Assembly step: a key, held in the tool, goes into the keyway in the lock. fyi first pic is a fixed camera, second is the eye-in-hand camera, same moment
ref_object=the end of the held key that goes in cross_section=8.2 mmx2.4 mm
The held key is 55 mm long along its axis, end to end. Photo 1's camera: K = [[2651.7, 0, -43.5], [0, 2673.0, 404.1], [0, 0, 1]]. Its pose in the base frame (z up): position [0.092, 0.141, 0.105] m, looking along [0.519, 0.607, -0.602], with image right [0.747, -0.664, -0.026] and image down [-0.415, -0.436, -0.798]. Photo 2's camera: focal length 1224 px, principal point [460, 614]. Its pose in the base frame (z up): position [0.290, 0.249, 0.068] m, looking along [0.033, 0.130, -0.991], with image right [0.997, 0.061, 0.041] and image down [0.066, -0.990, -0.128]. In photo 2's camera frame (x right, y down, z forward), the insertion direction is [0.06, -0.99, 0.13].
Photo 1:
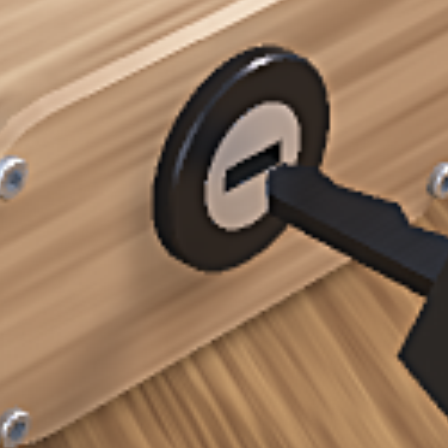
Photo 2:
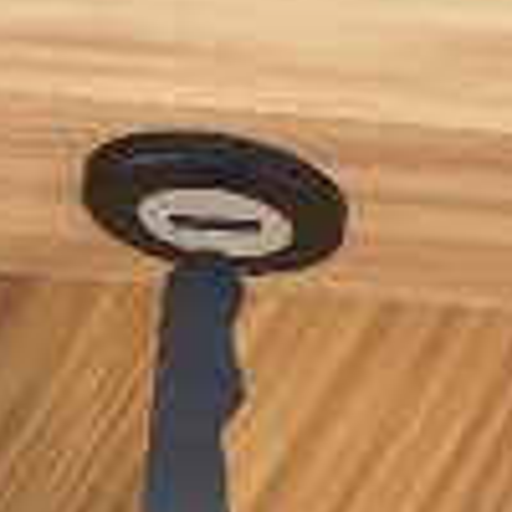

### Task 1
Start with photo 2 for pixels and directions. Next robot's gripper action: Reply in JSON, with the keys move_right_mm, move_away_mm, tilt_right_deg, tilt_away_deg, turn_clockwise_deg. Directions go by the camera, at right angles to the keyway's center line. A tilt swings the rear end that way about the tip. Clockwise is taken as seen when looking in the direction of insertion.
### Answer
{"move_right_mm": 0.0, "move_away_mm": 0.0, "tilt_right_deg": 0, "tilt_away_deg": 0, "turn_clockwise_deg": 0}
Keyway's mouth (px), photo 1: [253, 166]
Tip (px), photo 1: [274, 177]
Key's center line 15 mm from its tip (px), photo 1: [384, 235]
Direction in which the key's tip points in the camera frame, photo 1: [-0.66, -0.44, 0.61]
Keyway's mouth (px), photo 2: [216, 224]
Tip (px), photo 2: [213, 254]
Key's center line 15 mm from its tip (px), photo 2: [199, 408]
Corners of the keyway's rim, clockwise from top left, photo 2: [167, 213], [260, 220], [263, 234], [173, 227]
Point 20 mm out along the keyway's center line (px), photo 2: [197, 429]
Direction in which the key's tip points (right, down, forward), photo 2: [0.06, -0.99, 0.13]
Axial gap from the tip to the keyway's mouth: 3.0 mm
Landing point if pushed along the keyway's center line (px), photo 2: [216, 224]
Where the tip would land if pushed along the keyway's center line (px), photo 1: [253, 166]
